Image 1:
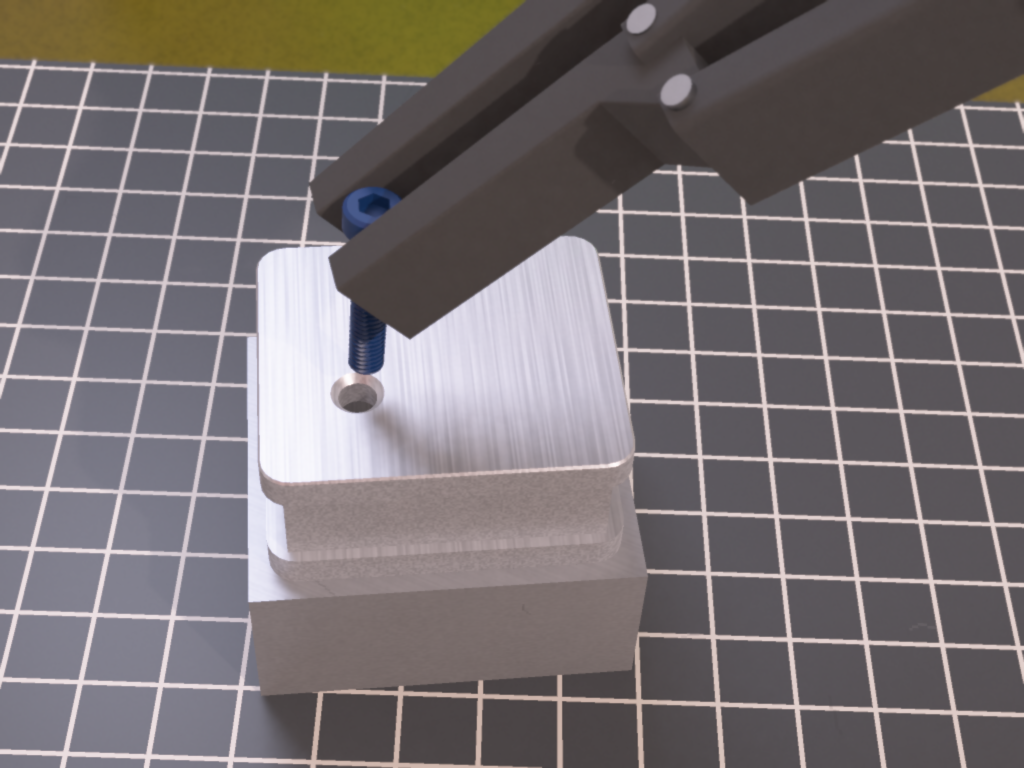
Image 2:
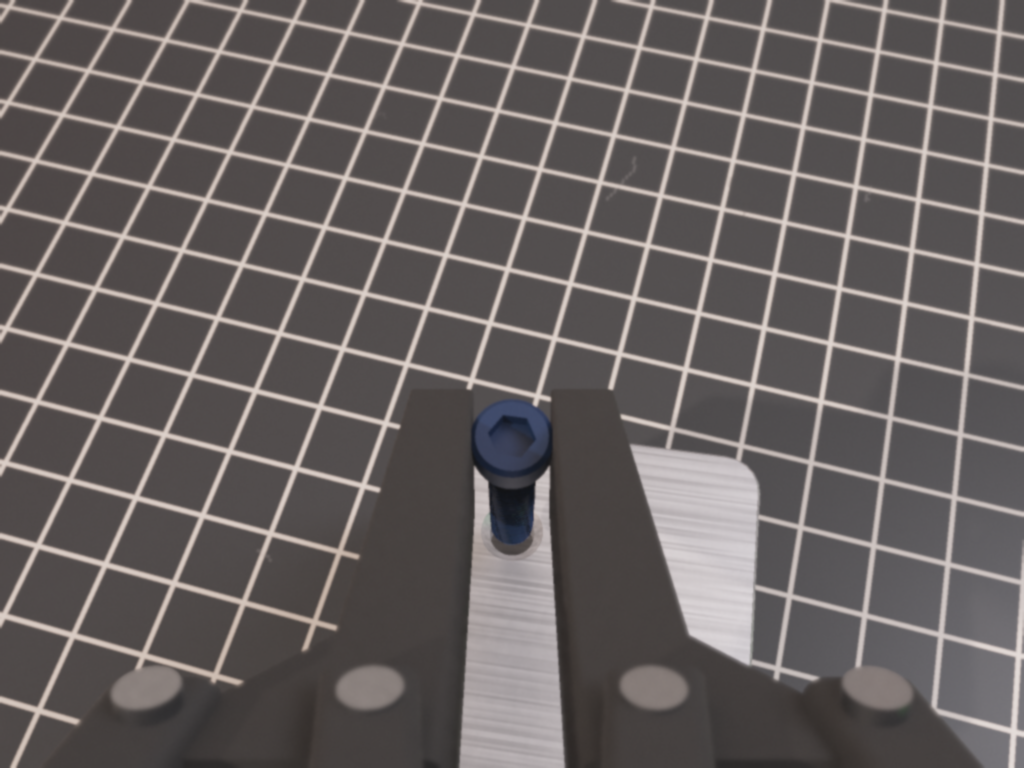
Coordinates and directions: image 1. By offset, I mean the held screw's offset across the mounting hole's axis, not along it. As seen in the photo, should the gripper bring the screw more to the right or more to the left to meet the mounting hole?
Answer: It should bring it more to the left.

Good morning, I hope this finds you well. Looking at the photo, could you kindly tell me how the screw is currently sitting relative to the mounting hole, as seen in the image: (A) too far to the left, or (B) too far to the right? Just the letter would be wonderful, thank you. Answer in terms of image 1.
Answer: B

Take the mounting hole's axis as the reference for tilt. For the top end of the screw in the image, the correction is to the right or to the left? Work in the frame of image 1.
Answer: left

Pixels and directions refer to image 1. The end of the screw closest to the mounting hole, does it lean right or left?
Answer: It leans left.
